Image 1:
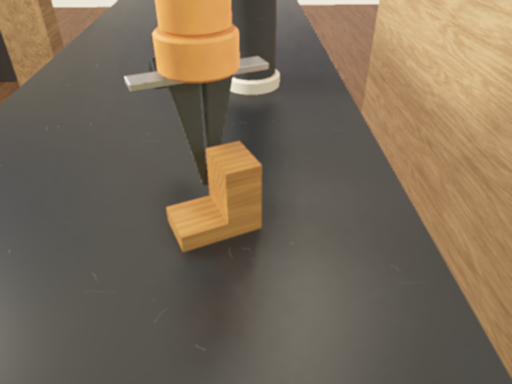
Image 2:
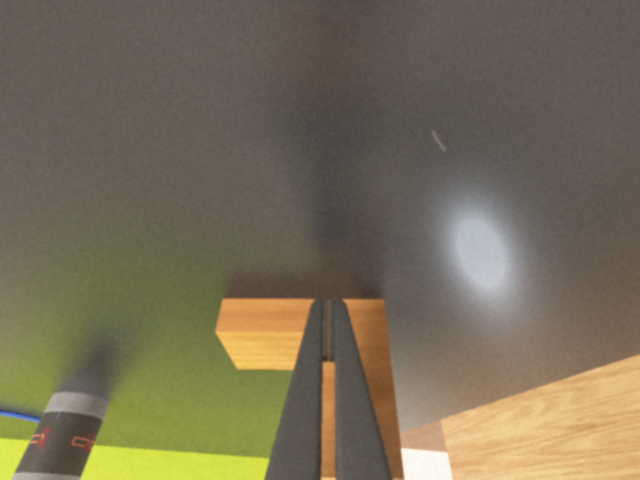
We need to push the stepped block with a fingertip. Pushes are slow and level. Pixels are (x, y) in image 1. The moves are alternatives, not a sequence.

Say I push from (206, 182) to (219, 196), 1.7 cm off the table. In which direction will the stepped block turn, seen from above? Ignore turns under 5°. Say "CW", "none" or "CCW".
none

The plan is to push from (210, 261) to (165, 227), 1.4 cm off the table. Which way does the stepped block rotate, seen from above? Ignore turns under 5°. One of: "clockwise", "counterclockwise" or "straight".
clockwise

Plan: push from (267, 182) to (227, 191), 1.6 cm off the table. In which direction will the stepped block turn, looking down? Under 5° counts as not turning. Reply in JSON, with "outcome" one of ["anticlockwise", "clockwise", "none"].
{"outcome": "anticlockwise"}

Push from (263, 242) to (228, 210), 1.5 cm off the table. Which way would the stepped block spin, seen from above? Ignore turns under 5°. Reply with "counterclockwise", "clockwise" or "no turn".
no turn

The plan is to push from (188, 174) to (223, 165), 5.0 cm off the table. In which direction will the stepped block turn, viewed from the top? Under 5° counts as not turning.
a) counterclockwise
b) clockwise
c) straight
b

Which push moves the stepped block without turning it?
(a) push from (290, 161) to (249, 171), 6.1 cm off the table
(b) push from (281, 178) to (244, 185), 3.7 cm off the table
(b)
